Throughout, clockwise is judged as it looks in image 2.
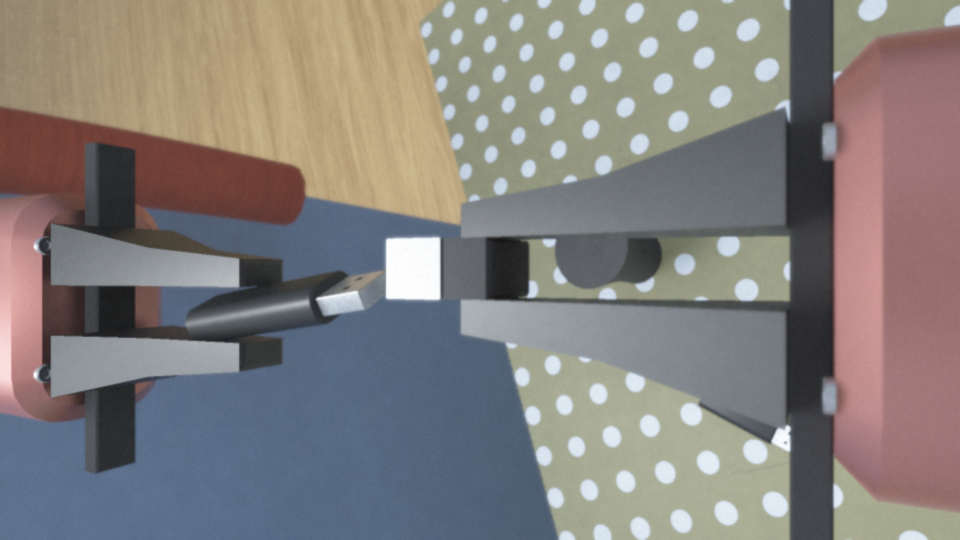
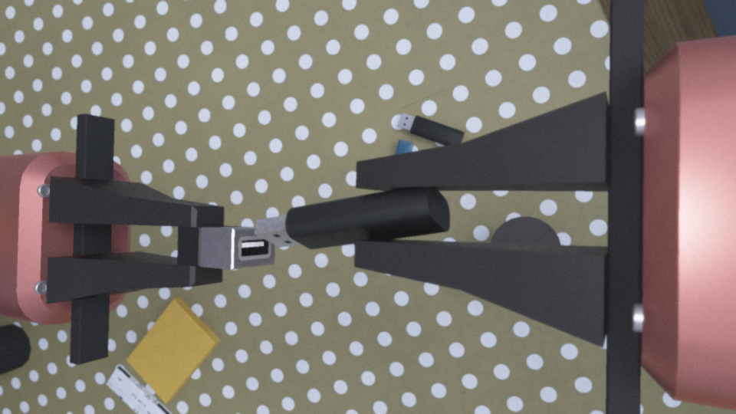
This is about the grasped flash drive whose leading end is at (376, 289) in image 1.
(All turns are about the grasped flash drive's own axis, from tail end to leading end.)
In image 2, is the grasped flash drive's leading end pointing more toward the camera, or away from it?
Away
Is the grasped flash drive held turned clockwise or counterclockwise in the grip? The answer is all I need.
Clockwise
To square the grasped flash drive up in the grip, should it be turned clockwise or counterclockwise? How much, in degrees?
Counterclockwise, 22 degrees
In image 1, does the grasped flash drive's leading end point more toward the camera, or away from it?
Toward
